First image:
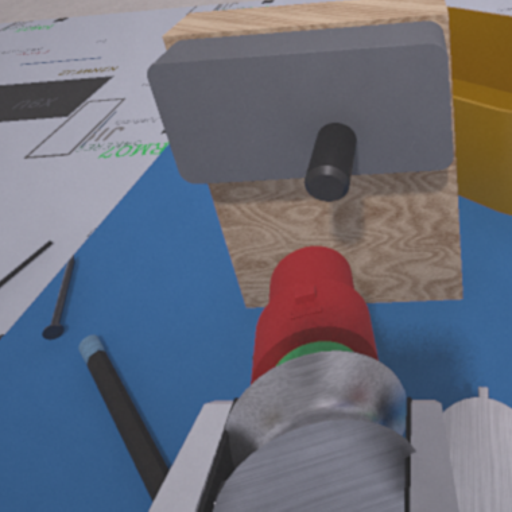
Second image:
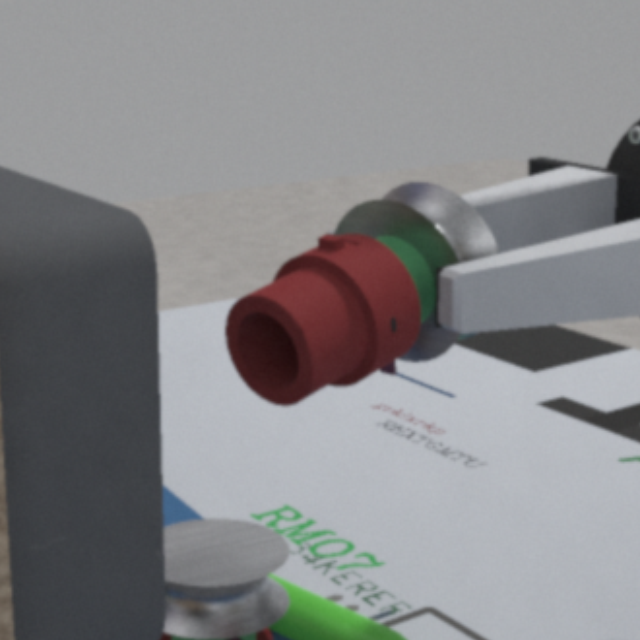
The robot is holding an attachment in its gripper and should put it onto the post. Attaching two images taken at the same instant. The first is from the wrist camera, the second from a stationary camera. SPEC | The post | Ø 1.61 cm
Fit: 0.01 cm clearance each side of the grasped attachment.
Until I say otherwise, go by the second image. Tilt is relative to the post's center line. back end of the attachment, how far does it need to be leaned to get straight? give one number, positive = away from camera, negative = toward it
-10°
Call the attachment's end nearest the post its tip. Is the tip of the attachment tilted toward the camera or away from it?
toward
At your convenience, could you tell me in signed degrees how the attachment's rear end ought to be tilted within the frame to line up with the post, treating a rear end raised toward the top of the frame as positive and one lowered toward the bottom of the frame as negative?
-13°
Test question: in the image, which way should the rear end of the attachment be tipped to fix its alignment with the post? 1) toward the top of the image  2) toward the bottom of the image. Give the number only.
2
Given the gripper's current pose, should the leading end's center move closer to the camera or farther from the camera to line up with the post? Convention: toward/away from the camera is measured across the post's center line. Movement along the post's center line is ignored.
Closer
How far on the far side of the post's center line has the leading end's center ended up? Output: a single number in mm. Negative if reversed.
2
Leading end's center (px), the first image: (311, 280)
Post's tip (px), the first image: (326, 188)
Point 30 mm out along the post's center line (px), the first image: (309, 261)
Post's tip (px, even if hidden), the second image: (122, 346)
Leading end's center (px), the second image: (267, 351)
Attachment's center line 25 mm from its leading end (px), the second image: (347, 308)
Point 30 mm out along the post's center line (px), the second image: (260, 322)
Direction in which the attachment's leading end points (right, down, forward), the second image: [-0.66, 0.34, -0.67]
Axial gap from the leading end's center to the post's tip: 31 mm
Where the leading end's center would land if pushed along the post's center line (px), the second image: (123, 378)
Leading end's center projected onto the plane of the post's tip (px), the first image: (328, 201)
